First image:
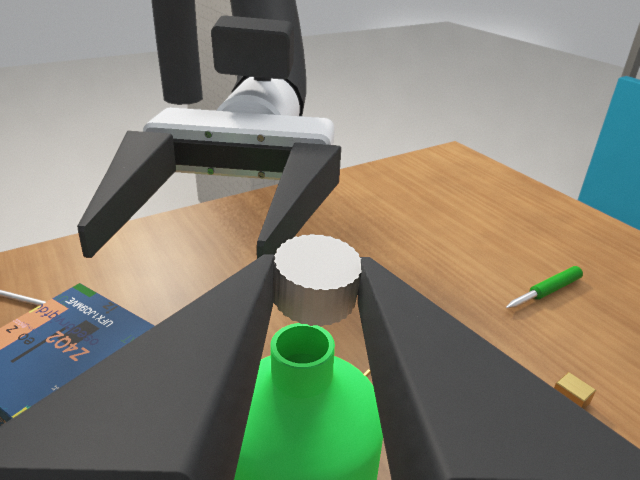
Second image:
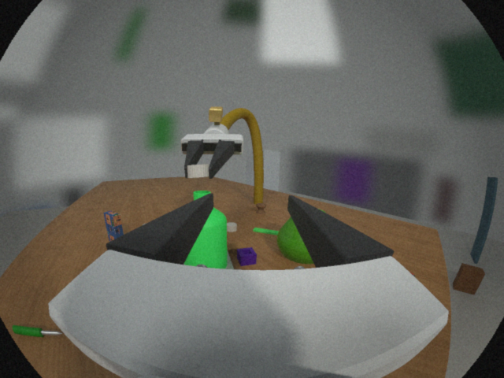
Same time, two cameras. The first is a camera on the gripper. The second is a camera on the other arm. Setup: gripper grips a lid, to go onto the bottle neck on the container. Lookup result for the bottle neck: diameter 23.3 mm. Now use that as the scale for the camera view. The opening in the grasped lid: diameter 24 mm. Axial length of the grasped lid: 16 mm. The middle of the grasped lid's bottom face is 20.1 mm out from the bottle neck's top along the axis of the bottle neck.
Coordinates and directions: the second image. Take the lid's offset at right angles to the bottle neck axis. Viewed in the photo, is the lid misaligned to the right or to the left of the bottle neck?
Left
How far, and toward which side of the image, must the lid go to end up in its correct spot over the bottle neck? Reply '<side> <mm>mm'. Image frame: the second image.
right 4.1mm
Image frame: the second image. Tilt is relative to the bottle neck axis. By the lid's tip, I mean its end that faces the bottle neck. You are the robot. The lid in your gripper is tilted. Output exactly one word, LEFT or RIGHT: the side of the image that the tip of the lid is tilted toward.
RIGHT
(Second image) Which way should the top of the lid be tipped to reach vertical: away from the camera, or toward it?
toward
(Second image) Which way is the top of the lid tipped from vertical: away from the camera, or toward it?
away
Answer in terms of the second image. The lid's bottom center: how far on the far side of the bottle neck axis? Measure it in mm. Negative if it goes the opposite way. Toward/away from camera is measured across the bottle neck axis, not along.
-1.9
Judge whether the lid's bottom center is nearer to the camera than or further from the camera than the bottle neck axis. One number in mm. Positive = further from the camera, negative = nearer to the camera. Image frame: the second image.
-1.9
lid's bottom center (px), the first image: (314, 295)
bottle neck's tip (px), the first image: (302, 343)
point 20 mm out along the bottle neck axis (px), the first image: (303, 300)
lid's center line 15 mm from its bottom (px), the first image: (318, 261)
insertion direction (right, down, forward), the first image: [-0.03, 0.84, 0.55]
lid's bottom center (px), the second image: (198, 177)
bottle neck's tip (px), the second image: (202, 191)
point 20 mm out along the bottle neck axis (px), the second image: (201, 176)
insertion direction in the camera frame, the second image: [-0.04, 0.99, 0.16]
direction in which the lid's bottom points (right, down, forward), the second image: [0.04, 0.99, 0.12]
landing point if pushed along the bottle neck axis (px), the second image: (198, 192)
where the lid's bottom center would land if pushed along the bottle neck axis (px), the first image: (312, 338)
